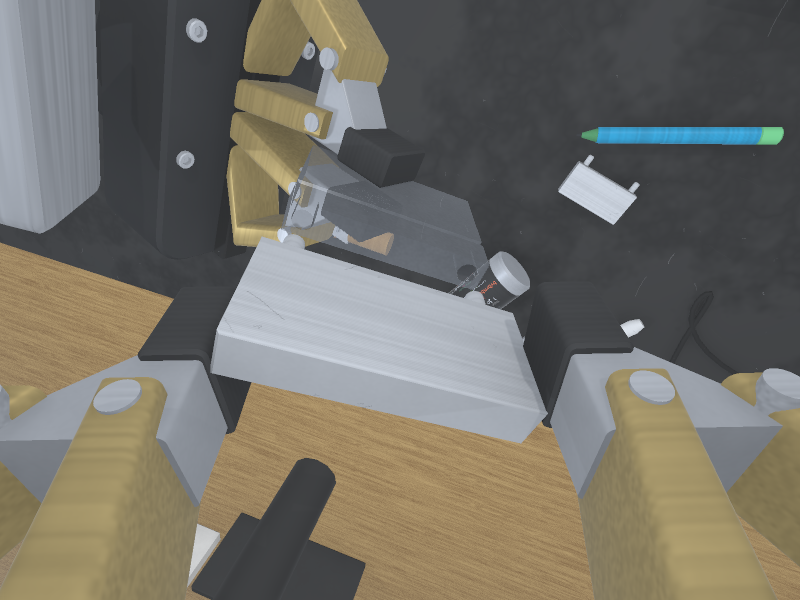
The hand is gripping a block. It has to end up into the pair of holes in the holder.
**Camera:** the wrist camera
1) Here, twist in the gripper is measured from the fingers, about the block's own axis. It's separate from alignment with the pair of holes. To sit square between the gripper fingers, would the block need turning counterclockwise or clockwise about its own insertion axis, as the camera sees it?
Counterclockwise
